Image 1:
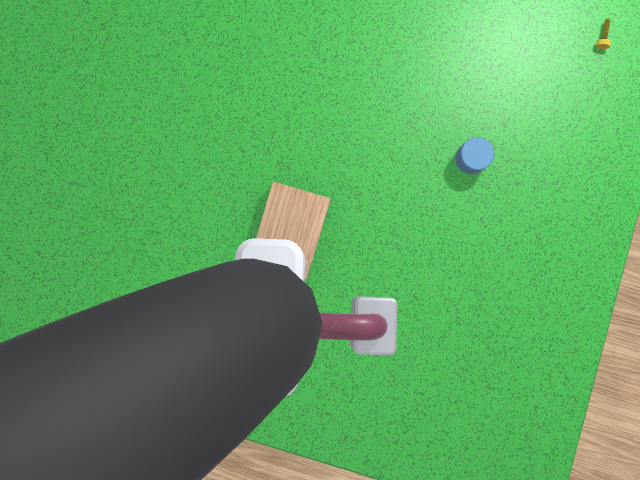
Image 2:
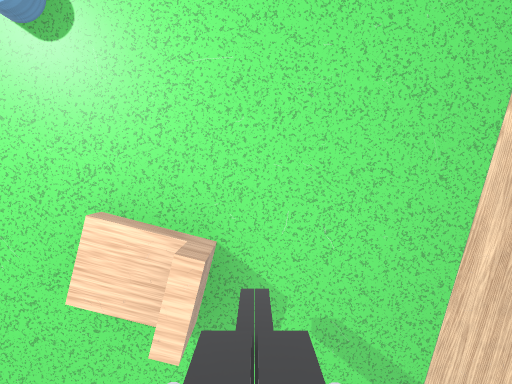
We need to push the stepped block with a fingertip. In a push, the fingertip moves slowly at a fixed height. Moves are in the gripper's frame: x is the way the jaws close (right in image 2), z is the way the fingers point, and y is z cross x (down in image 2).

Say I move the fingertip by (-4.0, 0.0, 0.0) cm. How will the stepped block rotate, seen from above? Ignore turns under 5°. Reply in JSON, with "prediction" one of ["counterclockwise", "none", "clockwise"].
{"prediction": "none"}

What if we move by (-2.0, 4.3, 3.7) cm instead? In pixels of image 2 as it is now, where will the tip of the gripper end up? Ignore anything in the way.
(223, 340)

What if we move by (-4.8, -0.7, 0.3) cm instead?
(161, 281)
